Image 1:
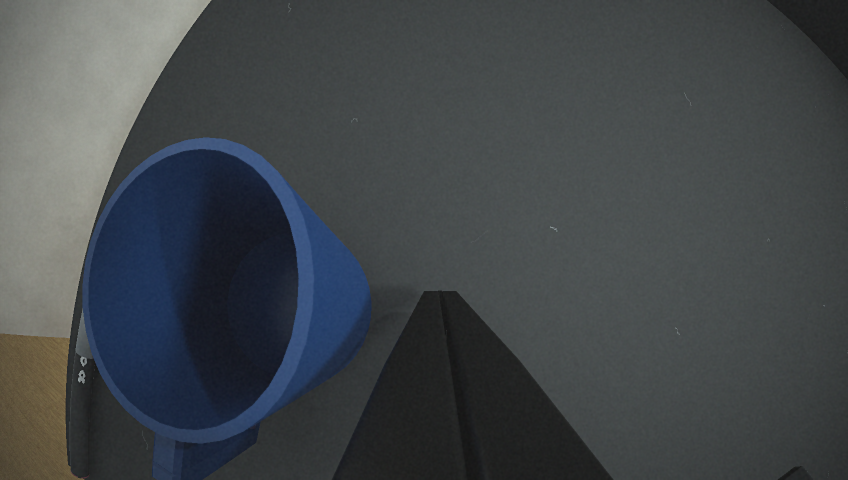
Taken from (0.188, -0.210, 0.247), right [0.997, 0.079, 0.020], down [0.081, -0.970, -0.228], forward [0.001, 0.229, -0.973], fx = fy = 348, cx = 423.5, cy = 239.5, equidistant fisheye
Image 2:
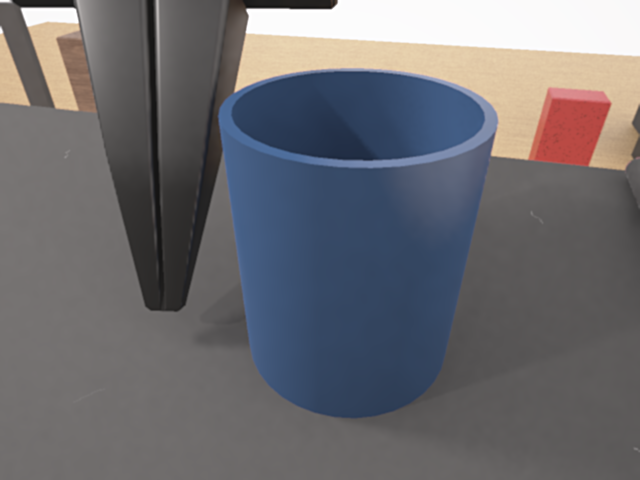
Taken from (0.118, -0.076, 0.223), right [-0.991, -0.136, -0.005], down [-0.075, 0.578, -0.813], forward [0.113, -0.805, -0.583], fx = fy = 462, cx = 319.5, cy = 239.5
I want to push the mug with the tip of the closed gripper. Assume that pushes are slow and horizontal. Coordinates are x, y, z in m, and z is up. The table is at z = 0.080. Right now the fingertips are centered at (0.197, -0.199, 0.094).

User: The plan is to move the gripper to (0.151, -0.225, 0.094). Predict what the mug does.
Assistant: It slides, and turns clockwise by about 20° (seen from above).
